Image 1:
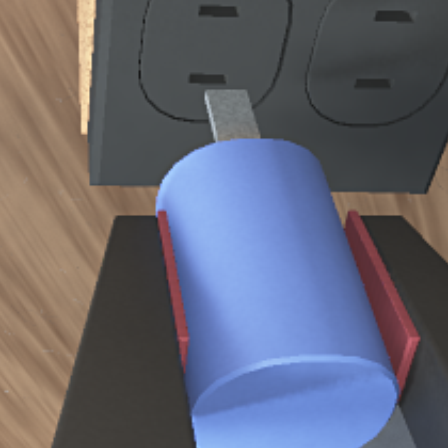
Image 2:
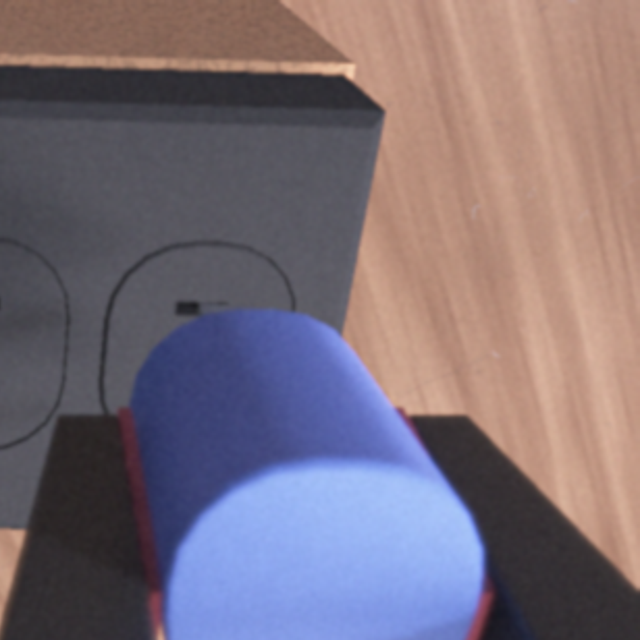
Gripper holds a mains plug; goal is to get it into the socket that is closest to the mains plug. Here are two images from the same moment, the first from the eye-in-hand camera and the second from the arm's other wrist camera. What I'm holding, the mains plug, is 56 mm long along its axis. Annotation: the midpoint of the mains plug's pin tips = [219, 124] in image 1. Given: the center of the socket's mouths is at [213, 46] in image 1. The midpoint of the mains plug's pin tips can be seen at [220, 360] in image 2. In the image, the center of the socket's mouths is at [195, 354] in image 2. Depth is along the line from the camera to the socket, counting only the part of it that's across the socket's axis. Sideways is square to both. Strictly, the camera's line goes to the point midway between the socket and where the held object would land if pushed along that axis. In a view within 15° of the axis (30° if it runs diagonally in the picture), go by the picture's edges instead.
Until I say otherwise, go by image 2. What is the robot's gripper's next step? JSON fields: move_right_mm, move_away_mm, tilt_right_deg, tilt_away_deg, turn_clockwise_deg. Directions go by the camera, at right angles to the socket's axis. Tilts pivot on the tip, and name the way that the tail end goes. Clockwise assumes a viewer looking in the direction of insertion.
{"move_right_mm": -2.6, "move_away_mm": 5.3, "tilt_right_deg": 0, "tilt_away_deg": 6, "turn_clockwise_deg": 2}
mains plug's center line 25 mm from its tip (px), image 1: [247, 234]
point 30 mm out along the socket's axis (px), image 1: [239, 149]
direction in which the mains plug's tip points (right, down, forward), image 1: [-0.04, -0.75, 0.66]
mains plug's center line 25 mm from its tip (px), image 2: [255, 445]
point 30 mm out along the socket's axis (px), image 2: [237, 468]
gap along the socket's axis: 15 mm
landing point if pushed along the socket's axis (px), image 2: [201, 312]
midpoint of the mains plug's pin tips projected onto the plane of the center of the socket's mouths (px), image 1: [208, 76]
